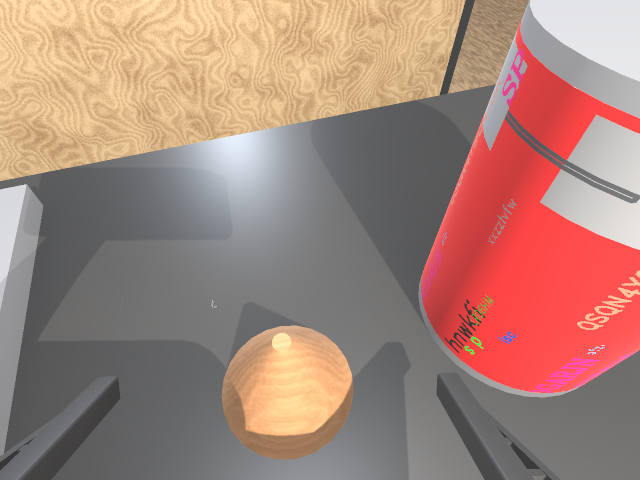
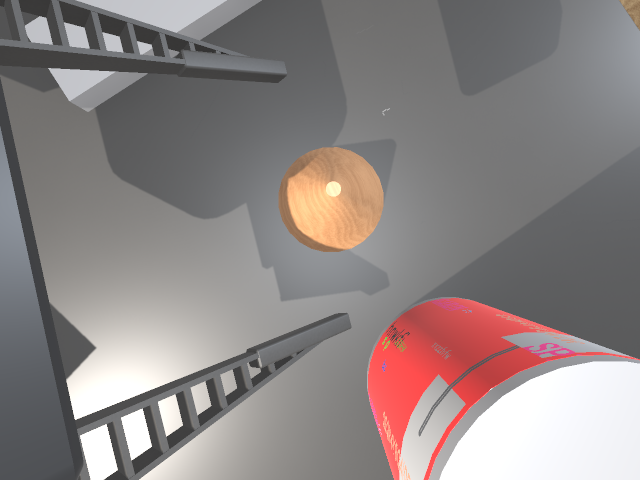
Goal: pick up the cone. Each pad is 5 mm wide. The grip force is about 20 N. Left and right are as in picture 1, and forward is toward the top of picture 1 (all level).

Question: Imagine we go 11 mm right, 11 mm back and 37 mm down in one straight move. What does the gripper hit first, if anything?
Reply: The table
